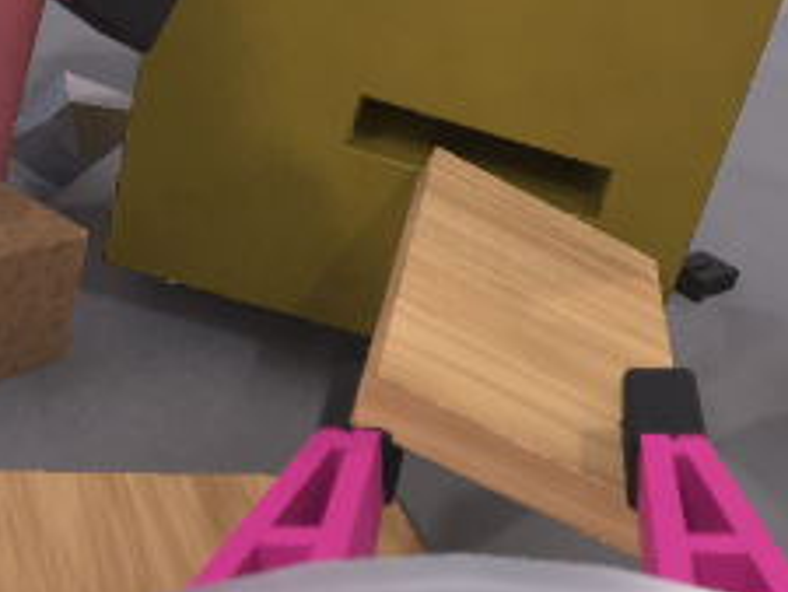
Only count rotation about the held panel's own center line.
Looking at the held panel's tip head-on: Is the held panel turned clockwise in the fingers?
No

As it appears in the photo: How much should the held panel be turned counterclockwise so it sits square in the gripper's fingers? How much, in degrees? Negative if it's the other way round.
28

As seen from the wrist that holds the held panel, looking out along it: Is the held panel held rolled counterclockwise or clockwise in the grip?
Clockwise
